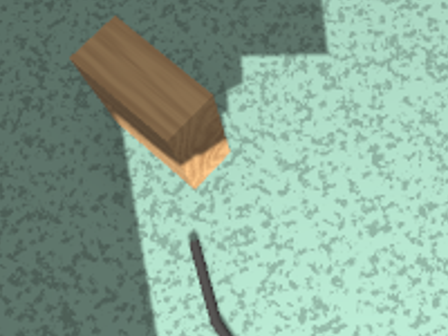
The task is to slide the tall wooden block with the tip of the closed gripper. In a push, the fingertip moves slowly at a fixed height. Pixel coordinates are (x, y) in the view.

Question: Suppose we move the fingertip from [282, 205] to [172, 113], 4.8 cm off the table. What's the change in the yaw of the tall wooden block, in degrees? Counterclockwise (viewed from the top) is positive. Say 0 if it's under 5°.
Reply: 0
